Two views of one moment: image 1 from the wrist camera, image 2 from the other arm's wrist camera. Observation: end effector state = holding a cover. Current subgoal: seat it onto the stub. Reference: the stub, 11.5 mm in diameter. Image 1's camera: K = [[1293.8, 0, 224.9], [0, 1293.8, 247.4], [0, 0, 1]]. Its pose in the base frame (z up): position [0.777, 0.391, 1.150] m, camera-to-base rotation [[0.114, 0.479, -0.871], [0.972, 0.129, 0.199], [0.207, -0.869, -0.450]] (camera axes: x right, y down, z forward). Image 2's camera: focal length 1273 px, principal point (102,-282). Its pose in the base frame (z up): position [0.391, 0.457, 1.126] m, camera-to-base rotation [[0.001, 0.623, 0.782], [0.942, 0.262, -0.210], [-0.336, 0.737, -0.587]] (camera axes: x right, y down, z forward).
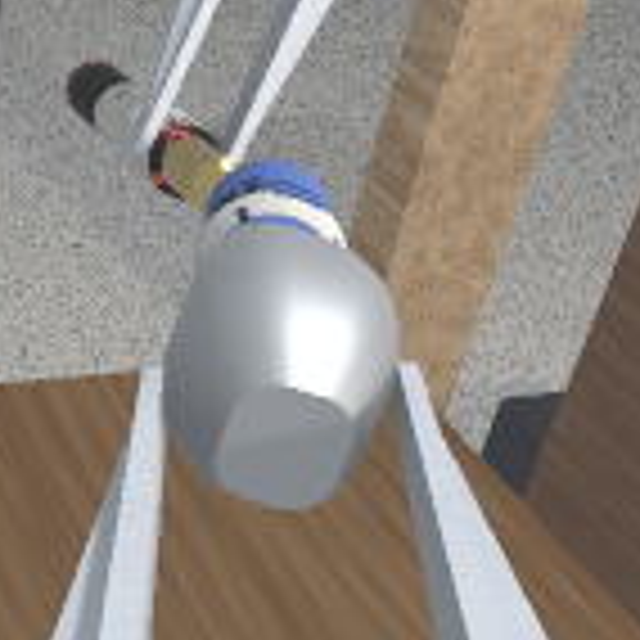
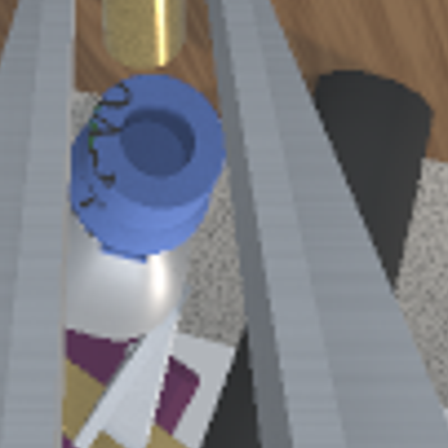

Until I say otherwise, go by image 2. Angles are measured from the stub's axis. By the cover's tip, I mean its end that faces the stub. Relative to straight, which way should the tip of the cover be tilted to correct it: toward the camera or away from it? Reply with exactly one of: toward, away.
away

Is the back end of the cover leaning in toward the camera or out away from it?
away

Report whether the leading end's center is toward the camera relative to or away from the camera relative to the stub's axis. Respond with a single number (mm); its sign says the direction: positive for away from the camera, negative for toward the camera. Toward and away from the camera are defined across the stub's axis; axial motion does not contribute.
-0.8

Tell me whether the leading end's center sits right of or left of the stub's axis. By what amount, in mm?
right, 1.5 mm

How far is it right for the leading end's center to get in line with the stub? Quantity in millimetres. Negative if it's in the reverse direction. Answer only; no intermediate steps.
-1.5

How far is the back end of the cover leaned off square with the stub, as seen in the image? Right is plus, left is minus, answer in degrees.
-11°

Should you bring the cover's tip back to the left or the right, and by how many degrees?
The left, 11°

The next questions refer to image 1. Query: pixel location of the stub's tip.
(223,191)

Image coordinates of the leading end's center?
(268,219)

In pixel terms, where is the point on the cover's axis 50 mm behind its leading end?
(278,362)

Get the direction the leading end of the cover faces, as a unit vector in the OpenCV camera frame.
[0.00, -0.40, 0.91]

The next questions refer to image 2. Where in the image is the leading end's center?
(157,139)

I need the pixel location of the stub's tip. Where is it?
(144,45)

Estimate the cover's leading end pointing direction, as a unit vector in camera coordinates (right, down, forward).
[0.15, -0.63, -0.77]

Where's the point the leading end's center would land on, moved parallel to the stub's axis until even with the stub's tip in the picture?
(154,49)

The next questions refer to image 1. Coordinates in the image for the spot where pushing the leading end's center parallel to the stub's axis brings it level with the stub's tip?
(232,191)

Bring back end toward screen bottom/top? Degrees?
Toward screen top, 8°

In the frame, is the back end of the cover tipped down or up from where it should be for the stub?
down
